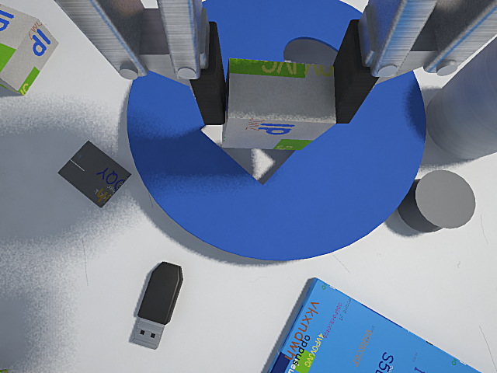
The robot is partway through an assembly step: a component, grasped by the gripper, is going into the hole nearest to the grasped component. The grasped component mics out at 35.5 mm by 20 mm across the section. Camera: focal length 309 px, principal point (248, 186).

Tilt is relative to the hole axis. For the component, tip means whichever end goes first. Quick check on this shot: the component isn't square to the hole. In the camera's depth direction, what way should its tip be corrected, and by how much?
Toward the camera, 6°
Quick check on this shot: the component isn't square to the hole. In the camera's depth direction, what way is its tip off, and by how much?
Away from the camera, 6°
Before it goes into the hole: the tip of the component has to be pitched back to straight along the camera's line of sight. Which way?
Toward the lens
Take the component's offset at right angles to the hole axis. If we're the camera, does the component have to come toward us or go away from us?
away from us
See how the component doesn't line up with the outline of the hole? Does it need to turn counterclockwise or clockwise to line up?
clockwise
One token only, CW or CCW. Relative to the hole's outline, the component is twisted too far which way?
CCW
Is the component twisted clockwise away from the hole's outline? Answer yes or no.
No
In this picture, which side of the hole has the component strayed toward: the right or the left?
It has strayed toward the right.
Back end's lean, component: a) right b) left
a
